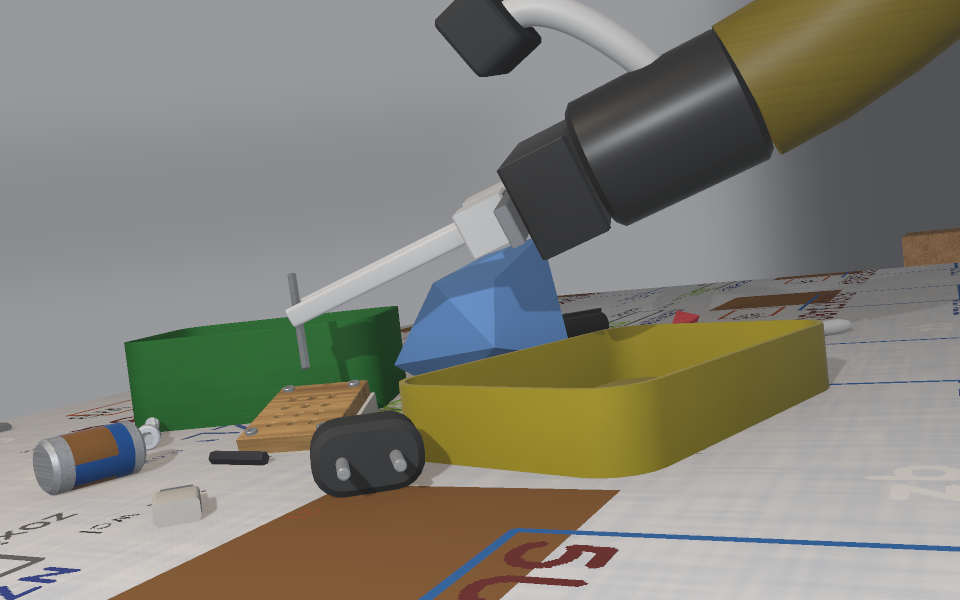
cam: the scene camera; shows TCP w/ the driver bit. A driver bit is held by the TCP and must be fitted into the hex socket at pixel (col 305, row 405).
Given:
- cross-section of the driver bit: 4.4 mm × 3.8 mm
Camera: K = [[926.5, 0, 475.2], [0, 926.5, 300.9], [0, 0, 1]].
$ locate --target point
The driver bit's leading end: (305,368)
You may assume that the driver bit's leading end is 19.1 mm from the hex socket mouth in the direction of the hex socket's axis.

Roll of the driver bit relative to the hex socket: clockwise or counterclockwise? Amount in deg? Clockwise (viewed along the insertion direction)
Can't tell exactly from this view: somewhere between 40 degrees clockwise and 9 degrees counterclockwise. A closer look or another angle would help.
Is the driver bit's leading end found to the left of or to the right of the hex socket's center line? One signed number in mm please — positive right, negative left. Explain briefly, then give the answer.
Tip at (305,368), hex socket at (305,405)
Gap along the axis ≈ 19.1 mm
Pushed straight in, it lands at (314,405)
Its miss has a component of 8.3 px right
Scale that way ≈ 2.1 px/mm
Offset = 8.3 / 2.1 = 4.0 mm
Answer: +4.0
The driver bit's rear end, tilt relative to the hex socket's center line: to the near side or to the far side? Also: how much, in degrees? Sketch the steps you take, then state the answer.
If it were straight, the driver bit would be seen about 71° from end-on
It's seen about 101° from end-on
Its rear end leans 101 - 71 = 30° to the far side, so its tip points to the near side
Answer: 30 degrees to the far side
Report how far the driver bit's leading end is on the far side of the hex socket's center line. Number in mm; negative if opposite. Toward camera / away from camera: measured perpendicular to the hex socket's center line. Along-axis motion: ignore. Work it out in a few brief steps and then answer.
Tip at (305,368), hex socket at (305,405)
Gap along the axis ≈ 19.1 mm
Pushed straight in, it lands at (314,405)
Its miss has a component of 1.3 px to the near side
Scale that way ≈ 0.74 px/mm
Offset = 1.3 / 0.74 = 1.8 mm
Answer: -1.8
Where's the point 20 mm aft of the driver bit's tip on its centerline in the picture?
(299,328)
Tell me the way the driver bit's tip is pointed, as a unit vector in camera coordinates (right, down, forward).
[0.19, 0.96, -0.22]
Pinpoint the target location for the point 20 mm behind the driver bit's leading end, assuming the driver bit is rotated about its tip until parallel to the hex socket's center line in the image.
(297,329)
